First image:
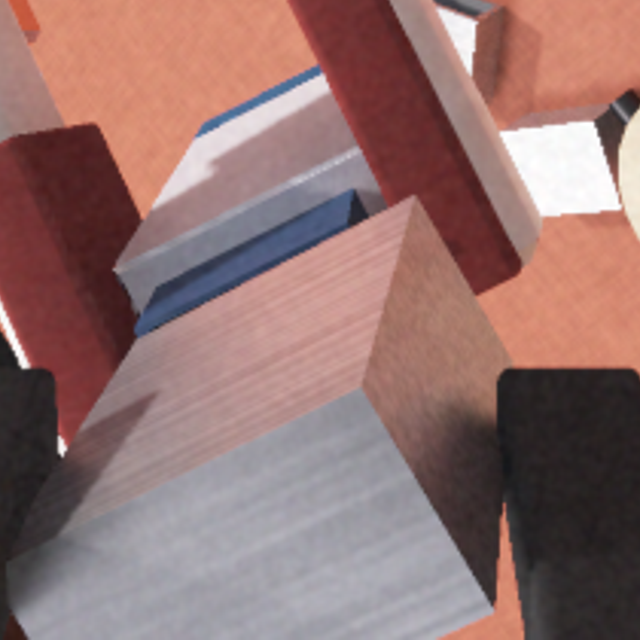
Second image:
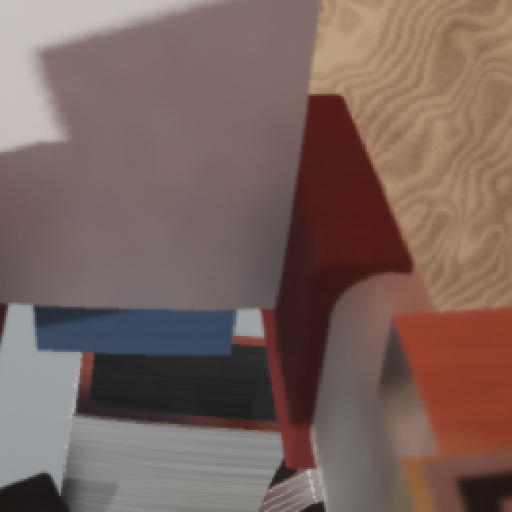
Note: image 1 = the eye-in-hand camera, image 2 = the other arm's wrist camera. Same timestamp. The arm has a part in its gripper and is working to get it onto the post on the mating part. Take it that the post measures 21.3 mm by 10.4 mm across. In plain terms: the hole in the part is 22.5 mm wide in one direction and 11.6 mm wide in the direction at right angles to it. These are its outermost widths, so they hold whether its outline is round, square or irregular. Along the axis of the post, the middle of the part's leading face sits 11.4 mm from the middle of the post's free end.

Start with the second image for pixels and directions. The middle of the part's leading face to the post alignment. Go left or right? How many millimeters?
left, 6.3 mm

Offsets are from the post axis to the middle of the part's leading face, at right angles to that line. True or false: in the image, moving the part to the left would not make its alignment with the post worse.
True

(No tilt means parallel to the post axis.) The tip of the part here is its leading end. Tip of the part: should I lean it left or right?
Left.

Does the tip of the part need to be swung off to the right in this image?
No.

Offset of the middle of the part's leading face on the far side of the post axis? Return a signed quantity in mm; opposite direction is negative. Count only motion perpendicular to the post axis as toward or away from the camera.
0.4

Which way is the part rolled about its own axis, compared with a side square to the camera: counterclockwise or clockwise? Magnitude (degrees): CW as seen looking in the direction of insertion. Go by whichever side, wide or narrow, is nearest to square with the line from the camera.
clockwise, 10.6°

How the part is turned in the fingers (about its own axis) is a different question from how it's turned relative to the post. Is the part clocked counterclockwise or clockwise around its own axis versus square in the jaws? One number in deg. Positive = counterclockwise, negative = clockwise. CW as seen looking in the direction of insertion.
30.5

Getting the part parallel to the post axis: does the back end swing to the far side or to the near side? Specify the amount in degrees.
near side, 0.4°

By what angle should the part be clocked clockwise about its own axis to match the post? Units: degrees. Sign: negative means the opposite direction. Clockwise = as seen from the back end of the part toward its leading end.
2.4

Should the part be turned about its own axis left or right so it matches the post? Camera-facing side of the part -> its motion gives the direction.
right
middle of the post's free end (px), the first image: [267, 328]
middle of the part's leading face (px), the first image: [322, 348]
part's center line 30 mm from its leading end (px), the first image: [245, 563]
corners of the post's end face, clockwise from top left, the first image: [133, 329], [347, 222], [403, 327], [189, 432]
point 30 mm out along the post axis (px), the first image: [220, 490]
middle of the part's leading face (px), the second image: [185, 376]
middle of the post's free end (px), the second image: [134, 318]
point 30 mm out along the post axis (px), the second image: [131, 453]
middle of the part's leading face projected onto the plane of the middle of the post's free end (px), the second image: [190, 318]
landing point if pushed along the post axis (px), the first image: [331, 298]

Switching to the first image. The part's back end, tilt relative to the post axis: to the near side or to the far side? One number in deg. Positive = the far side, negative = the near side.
4.4
